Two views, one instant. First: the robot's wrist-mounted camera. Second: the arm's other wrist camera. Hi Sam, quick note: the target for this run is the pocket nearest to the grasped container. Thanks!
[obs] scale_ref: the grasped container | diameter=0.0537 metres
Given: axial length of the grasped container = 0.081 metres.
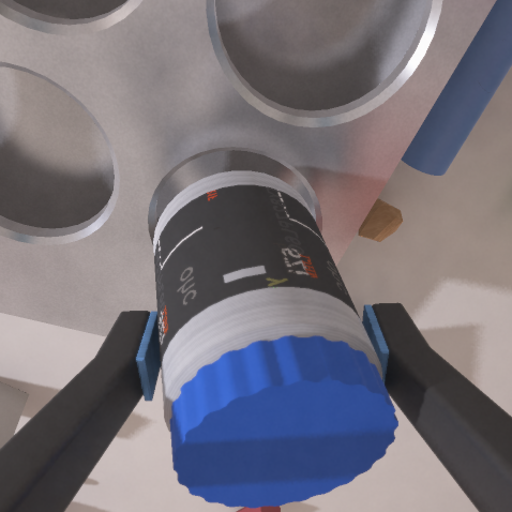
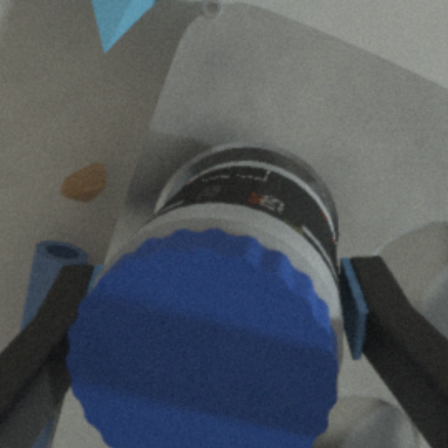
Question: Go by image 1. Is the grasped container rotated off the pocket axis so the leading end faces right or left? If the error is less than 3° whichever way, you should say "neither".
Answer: Left
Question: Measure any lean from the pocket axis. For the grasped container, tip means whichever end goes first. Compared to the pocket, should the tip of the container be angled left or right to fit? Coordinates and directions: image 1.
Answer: Right.
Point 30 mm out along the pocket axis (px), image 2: [251, 267]
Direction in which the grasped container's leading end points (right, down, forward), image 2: [0.16, -0.37, 0.92]
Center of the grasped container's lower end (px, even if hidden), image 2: [247, 246]
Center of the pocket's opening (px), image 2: [246, 235]
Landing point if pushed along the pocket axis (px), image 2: [246, 238]
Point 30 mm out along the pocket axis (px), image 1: [234, 286]
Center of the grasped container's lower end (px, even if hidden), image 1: [235, 242]
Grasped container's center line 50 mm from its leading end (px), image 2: [223, 312]
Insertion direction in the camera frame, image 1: [-0.02, -0.71, 0.71]
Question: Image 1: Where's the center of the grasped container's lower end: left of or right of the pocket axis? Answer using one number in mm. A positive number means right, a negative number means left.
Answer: -0.1
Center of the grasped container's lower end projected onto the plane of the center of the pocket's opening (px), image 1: [235, 227]
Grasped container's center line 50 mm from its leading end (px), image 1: [262, 351]
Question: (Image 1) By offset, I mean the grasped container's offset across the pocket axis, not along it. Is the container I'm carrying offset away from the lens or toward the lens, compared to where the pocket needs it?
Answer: It's offset toward the lens.
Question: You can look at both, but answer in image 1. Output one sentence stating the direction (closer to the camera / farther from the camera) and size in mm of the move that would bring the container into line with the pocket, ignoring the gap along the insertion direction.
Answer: Move it 1.0 mm farther from the camera.
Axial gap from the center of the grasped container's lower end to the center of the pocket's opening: 8.5 mm
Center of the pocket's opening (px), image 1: [235, 230]
